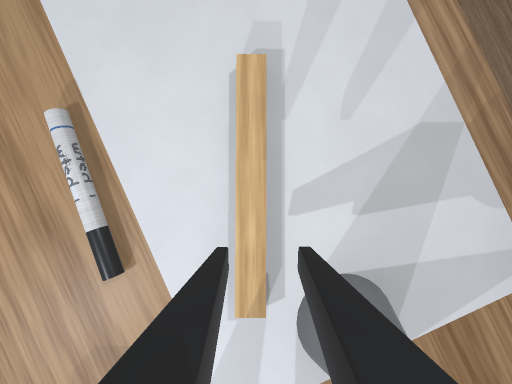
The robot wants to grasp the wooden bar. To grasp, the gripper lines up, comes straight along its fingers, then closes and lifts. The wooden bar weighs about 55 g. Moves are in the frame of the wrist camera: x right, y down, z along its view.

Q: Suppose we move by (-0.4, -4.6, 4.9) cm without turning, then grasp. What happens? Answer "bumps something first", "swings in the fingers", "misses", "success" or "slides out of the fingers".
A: success

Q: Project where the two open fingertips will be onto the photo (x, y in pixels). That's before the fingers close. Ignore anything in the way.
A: (230, 185) and (282, 184)

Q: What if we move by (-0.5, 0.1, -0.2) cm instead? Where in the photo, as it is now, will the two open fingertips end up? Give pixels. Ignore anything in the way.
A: (220, 260) and (290, 260)

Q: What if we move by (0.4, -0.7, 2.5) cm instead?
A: (237, 238) and (297, 238)

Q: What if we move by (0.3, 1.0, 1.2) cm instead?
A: (235, 268) and (300, 267)

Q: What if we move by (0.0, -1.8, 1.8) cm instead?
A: (231, 224) and (293, 224)

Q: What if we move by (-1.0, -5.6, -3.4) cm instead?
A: (200, 157) and (289, 157)

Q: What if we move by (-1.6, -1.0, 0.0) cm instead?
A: (201, 241) and (271, 240)

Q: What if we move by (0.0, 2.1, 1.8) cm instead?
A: (230, 283) and (292, 282)

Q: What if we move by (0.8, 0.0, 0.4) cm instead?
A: (241, 256) and (309, 256)
